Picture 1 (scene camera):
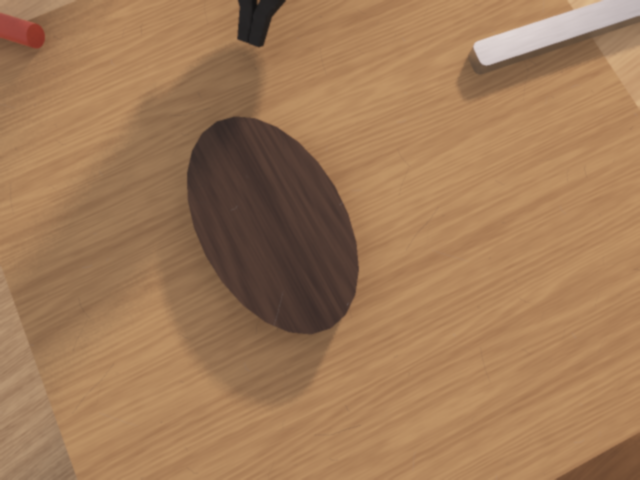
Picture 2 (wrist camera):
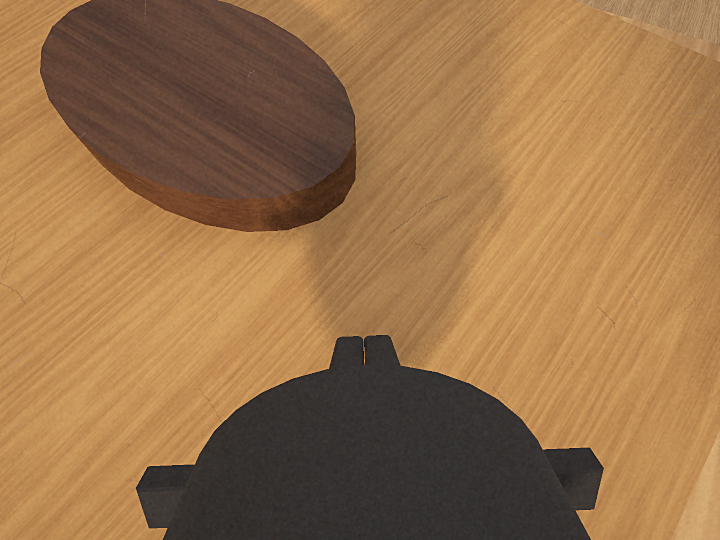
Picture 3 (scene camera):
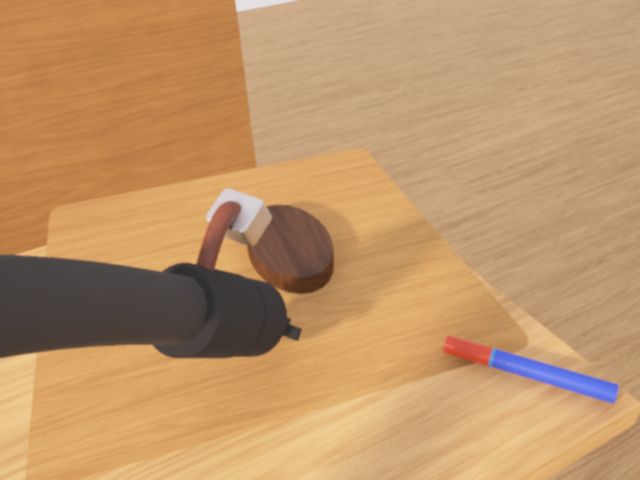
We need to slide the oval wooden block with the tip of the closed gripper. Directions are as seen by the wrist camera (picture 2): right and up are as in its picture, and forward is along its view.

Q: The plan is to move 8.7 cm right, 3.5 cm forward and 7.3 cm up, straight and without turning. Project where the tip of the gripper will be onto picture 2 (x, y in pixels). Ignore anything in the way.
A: (593, 141)

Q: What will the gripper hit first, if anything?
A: Nothing

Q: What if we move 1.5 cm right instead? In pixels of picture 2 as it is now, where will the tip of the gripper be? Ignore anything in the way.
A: (412, 351)

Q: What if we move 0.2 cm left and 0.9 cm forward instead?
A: (358, 345)

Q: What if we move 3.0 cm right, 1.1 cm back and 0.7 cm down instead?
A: (475, 385)
